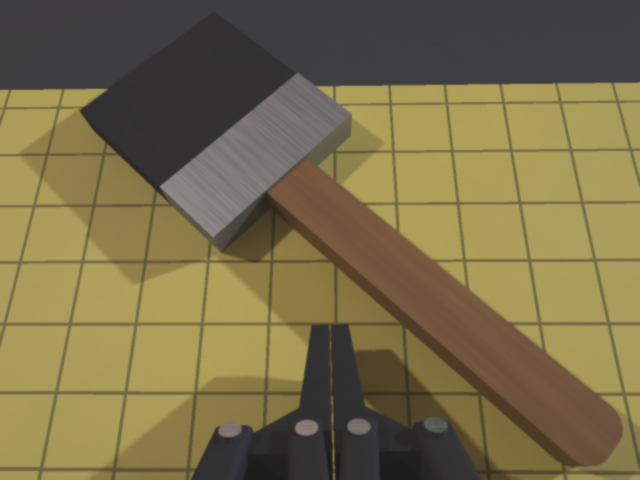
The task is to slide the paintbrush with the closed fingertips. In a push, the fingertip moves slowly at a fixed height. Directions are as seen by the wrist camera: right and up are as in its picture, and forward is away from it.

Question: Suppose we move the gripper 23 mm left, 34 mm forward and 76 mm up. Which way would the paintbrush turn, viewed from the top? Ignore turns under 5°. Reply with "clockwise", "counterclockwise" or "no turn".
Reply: no turn
